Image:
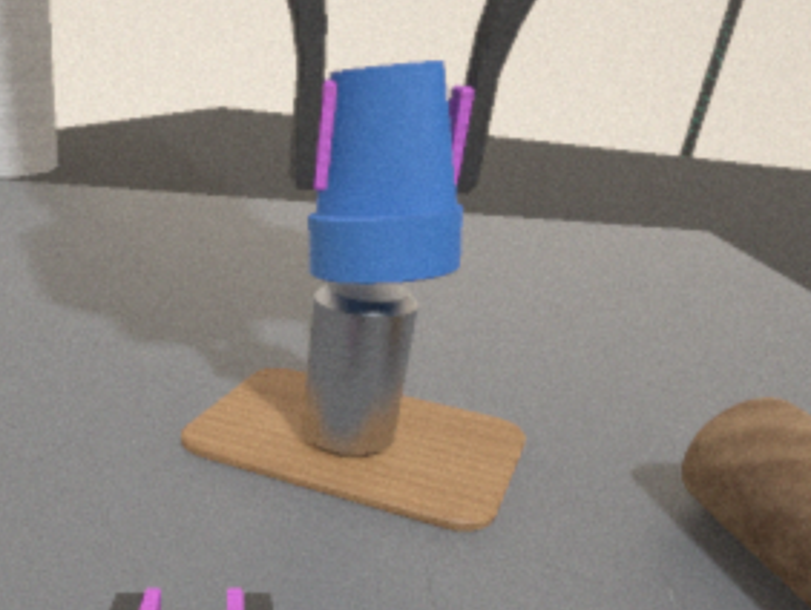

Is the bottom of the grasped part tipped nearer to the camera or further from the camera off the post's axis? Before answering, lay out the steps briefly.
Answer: If it were straight, the grasped part would be seen about 75° from end-on
It's seen about 80° from end-on
Its upper end leans 80 - 75 = 5° further from the camera, so its bottom points nearer to the camera
Answer: Nearer

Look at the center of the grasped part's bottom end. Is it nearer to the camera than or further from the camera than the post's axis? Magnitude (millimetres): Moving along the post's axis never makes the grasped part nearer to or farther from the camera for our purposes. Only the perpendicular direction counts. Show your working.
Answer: Bottom at (383, 269), post at (367, 288)
Gap along the axis ≈ 4.0 mm
Pushed straight on, it lands at (380, 292)
Its miss has a component of 2.1 px nearer to the camera
Scale that way ≈ 1.62 px/mm
Offset = 2.1 / 1.62 = 1.3 mm
Answer: 1.3 mm nearer

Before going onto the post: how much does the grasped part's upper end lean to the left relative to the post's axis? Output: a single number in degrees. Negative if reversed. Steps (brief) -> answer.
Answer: Bottom at (383, 269)
30 mm back along its center line: (385, 78)
If it were straight, that would be at (412, 78)
The difference has a component of 26.5 px to the left
At about 6.4 px/mm, that's 26.5 / 6.4 = 4.1 mm
Its upper end leans asin(4.1 / 30) = 8° that way, so its bottom points to the right
Answer: 8
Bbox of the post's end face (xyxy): [326, 276, 408, 301]
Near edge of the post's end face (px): (365, 300)
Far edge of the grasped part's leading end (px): (385, 257)
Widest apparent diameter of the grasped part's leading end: 150 px
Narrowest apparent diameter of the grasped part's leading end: 27 px
